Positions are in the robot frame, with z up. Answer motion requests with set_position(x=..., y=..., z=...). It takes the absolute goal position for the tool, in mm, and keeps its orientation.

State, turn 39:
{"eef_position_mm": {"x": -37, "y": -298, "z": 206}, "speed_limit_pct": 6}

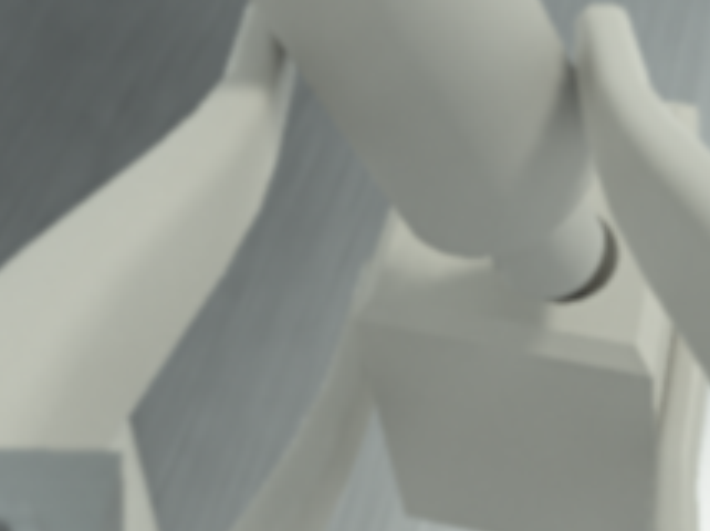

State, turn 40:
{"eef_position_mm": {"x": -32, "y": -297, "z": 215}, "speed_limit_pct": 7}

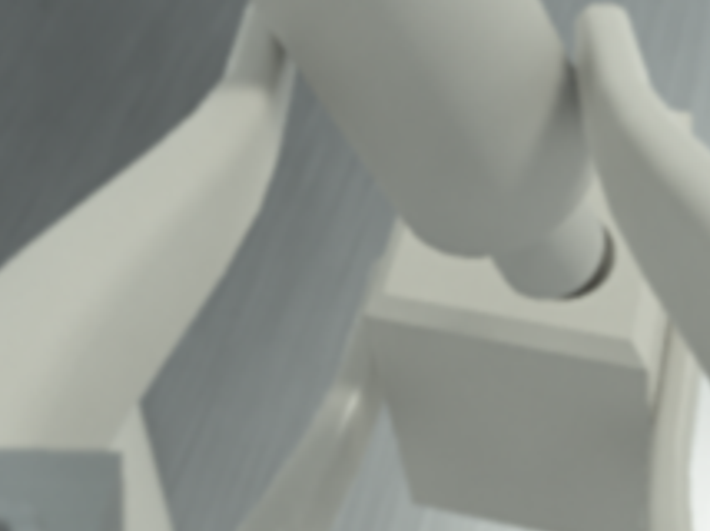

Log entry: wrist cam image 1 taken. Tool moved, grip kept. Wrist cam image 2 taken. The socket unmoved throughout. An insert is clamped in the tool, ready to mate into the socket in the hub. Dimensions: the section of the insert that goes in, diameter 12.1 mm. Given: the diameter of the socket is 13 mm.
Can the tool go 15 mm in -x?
set_position(x=-47, y=-297, z=215)
